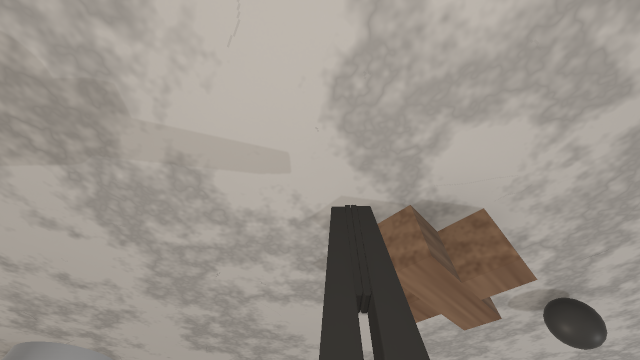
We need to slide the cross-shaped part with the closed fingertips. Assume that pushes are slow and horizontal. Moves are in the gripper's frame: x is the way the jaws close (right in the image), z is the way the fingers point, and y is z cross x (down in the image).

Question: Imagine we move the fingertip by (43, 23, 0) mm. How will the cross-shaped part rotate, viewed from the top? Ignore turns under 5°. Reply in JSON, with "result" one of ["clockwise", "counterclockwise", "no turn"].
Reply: {"result": "clockwise"}

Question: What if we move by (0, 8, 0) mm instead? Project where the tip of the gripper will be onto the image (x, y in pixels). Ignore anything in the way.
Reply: (348, 228)
